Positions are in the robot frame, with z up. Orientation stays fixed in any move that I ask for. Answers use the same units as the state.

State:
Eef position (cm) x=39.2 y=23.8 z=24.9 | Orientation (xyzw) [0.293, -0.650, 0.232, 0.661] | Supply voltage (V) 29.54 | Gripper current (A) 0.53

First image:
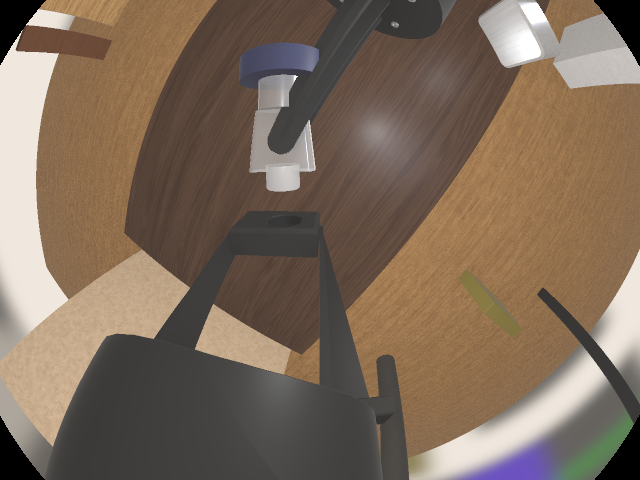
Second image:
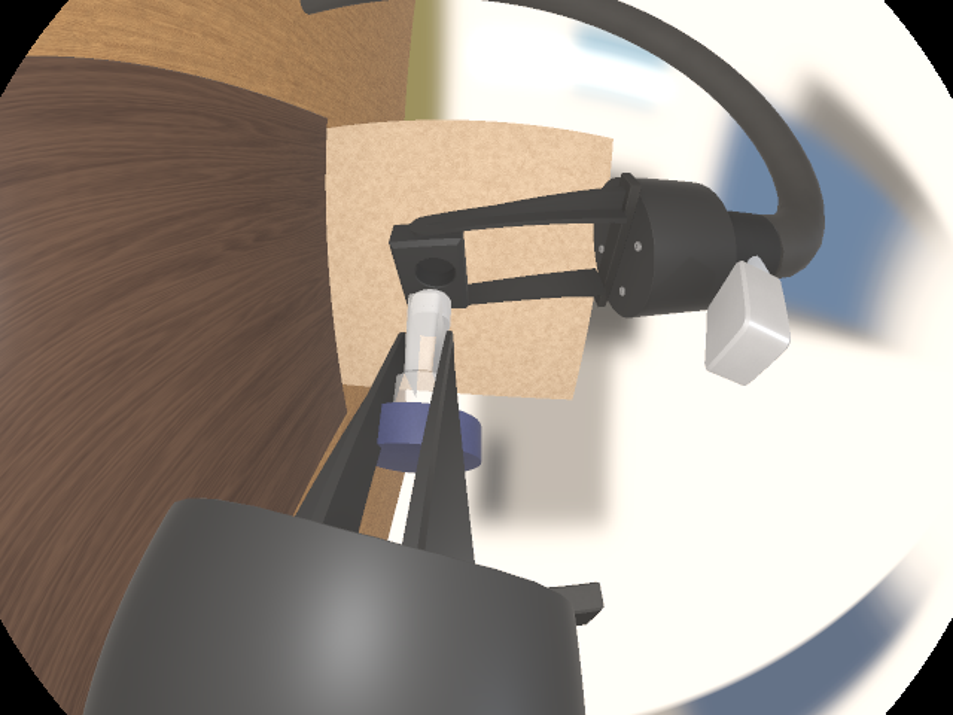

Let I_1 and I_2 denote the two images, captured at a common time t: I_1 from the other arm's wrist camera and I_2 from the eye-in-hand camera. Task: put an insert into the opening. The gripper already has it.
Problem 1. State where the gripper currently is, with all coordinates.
x=39.2 y=23.8 z=24.9
